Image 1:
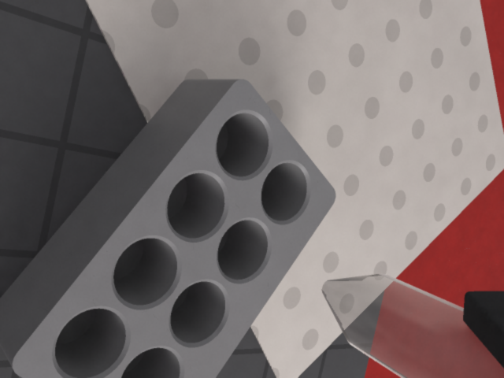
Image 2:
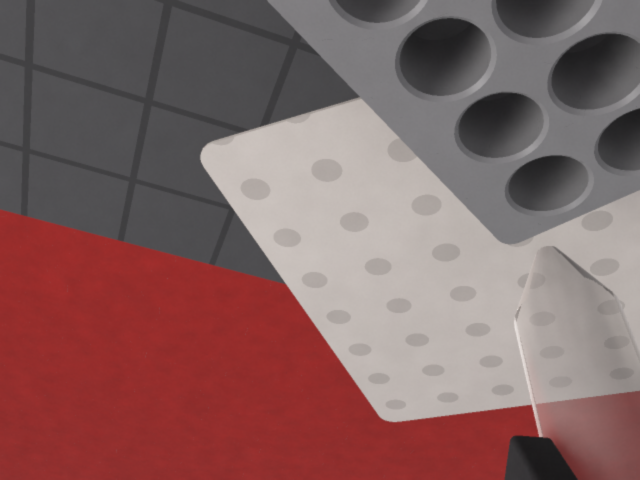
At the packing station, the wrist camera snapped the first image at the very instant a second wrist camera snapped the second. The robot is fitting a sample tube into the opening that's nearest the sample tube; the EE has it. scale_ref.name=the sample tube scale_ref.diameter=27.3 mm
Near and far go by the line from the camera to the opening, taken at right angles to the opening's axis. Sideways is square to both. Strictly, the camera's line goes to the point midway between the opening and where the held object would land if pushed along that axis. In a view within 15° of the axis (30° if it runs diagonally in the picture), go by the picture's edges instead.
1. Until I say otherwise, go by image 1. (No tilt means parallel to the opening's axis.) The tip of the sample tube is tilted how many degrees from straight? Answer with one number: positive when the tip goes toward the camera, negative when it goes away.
-6°

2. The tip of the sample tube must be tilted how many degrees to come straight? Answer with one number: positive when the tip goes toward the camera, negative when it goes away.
+6°

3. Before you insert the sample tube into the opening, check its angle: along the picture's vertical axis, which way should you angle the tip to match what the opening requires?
Down

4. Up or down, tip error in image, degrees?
Up 3°

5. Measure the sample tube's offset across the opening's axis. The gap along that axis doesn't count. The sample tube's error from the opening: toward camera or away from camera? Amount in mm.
Toward camera, 8 mm.
